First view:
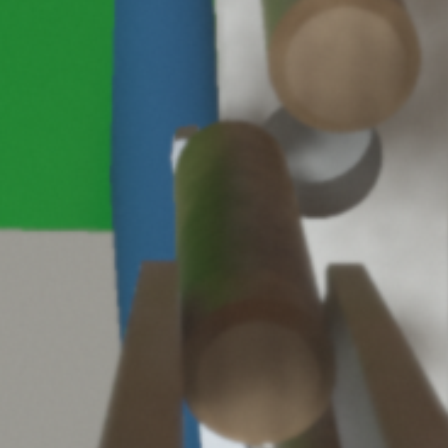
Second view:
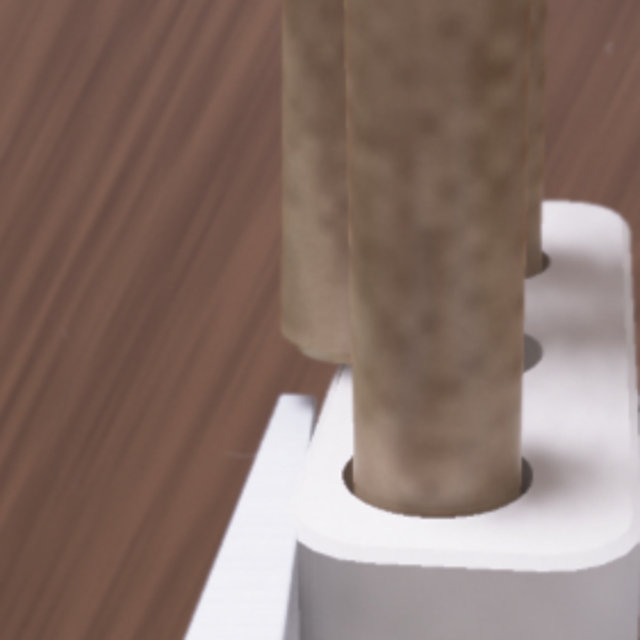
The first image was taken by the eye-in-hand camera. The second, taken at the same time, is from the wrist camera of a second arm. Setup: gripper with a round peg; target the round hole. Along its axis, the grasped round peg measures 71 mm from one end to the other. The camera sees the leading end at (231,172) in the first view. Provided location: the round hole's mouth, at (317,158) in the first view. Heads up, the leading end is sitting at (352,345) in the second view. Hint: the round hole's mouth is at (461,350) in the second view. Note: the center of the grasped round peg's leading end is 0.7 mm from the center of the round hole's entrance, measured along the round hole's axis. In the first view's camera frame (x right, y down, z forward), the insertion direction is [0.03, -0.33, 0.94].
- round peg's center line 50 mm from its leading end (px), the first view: (248,302)
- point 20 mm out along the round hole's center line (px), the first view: (326,212)
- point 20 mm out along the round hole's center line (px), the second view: (462,166)
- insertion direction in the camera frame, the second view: [0.01, 0.93, 0.36]
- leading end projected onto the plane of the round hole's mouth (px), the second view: (353,351)
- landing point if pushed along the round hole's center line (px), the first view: (231,170)

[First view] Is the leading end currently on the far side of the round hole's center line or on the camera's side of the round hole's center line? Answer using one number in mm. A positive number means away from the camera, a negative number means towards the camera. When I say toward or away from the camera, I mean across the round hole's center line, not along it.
0.4

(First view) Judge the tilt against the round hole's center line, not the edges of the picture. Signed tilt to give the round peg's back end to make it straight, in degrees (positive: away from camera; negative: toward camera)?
+3°

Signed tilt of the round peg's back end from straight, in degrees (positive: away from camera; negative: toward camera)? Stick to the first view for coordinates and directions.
-3°

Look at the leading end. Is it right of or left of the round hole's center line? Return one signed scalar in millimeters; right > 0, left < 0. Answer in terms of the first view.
-11.3

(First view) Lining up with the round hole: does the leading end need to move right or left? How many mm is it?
right, 11.3 mm

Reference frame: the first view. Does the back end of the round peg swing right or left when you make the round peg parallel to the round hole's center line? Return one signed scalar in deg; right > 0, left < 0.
-2

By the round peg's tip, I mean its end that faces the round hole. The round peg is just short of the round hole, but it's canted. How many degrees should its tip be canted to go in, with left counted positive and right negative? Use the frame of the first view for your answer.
-2°
